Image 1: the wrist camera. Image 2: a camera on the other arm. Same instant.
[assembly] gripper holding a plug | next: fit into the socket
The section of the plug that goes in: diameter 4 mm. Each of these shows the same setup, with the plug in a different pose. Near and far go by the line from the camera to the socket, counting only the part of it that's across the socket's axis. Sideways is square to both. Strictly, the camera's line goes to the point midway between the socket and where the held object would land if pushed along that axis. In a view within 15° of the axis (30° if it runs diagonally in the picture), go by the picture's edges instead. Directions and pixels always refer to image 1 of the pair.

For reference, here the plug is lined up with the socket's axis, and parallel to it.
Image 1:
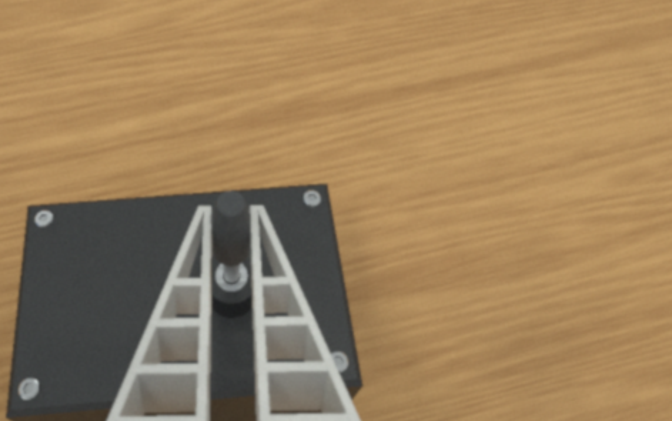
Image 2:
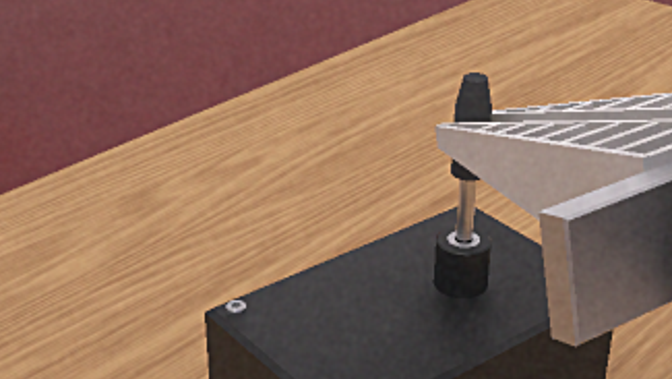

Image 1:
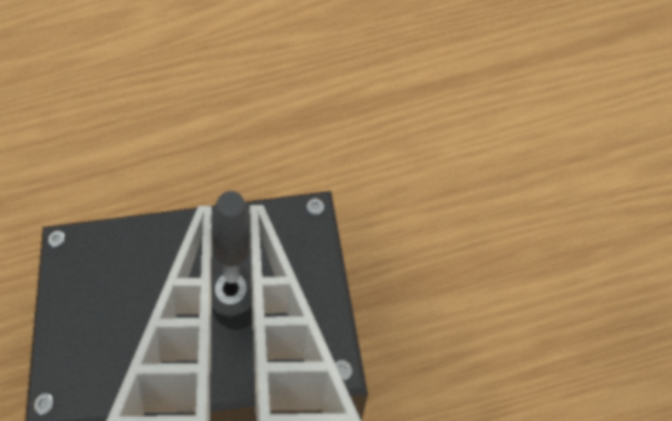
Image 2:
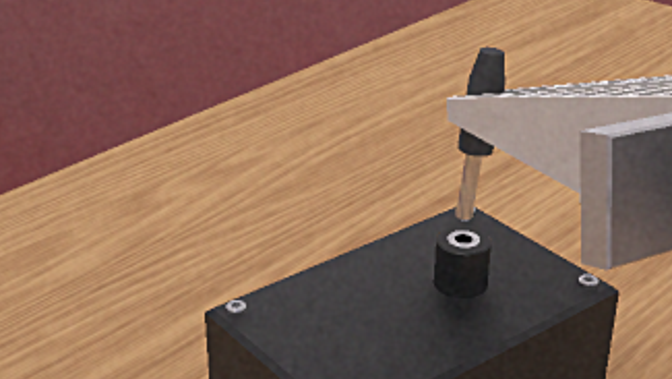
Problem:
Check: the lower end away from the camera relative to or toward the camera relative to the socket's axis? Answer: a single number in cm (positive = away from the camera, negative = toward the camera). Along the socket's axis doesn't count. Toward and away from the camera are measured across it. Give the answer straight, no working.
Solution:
0.12
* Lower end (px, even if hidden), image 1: (231, 275)
